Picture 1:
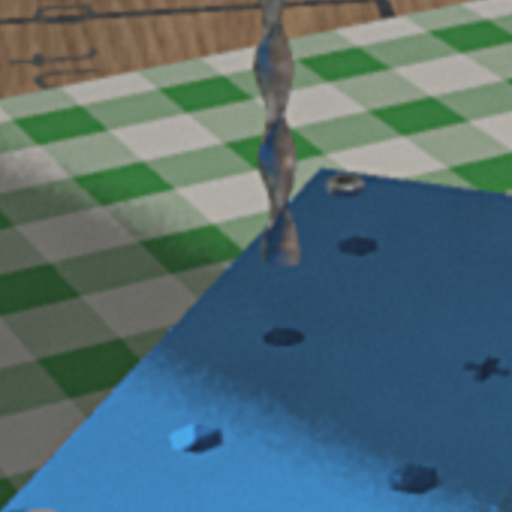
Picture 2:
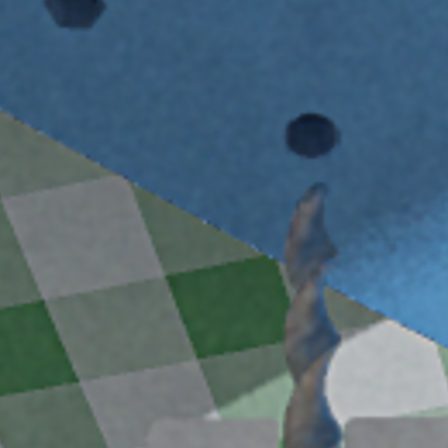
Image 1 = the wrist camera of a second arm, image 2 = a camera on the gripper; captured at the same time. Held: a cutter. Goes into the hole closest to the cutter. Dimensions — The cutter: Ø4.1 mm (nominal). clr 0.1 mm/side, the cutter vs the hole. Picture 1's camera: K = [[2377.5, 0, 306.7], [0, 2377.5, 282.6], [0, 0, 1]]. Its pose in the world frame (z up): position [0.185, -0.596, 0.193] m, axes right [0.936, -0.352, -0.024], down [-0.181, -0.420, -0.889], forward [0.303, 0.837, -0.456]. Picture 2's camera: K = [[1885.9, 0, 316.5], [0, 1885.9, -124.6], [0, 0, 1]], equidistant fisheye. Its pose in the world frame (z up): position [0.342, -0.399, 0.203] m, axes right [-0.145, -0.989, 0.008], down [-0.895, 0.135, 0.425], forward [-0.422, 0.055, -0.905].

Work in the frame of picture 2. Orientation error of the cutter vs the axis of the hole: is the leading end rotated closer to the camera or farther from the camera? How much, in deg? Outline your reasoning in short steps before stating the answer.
Leading end at (311, 200)
20 mm back along its center line: (312, 365)
If it were straight, that would be at (313, 364)
The difference has a component of 0.5 px farther from the camera
At about 10.94 px/mm, that's 0.5 / 10.94 = 0.0 mm
Its rear end leans asin(0.0 / 20) = 0° that way
Final answer: 0°
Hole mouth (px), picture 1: (283, 335)
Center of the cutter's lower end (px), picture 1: (280, 260)
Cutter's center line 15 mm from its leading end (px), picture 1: (275, 128)
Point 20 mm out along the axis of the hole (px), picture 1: (277, 163)
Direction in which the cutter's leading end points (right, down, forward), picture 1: [0.03, 0.89, 0.45]
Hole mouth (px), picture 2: (311, 138)
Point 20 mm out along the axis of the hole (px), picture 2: (312, 286)
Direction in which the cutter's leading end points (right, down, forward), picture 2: [-0.01, -0.43, 0.90]
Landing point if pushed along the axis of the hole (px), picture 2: (310, 138)
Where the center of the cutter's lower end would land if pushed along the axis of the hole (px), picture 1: (282, 335)
